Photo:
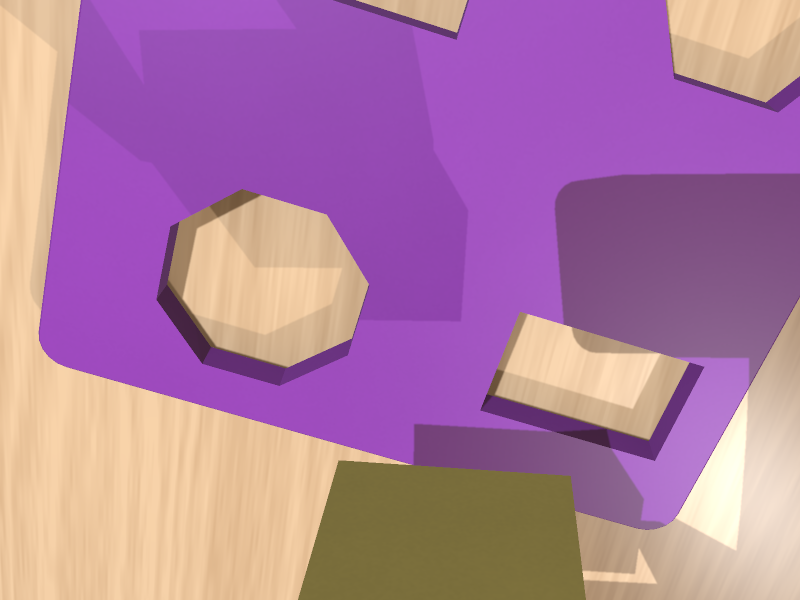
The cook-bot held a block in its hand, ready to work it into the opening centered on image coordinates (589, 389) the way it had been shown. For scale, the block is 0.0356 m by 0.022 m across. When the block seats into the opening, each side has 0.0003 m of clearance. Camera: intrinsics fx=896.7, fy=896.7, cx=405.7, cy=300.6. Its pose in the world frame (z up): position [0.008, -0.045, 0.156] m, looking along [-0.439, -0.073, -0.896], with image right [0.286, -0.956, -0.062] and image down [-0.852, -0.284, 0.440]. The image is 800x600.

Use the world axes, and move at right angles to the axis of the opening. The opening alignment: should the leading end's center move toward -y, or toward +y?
-y

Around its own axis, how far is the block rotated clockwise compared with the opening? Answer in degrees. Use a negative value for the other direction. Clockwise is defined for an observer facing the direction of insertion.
-16

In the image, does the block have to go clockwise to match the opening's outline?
Yes.

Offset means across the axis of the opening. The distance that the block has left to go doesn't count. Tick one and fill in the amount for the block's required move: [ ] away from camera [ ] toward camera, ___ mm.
Toward camera, 0.7 mm

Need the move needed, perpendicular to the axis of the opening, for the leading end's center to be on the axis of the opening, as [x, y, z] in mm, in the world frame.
[11.5, -23.4, 0.0]

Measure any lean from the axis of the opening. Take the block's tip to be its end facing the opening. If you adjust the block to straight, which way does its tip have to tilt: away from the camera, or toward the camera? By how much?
Toward the camera, 3 degrees

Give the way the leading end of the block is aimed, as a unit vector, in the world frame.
[-0.03, -0.04, -1.00]

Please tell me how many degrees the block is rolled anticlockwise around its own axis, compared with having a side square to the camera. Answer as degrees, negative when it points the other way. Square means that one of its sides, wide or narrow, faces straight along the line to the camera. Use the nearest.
2

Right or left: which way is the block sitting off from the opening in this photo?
left

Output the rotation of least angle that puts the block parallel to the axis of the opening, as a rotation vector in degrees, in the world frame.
[3, -2, 0]
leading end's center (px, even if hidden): (451, 523)
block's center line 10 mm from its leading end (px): (447, 565)
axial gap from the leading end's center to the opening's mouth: 35.1 mm
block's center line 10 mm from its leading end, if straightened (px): (450, 568)
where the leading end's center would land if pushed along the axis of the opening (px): (454, 403)
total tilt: 3°
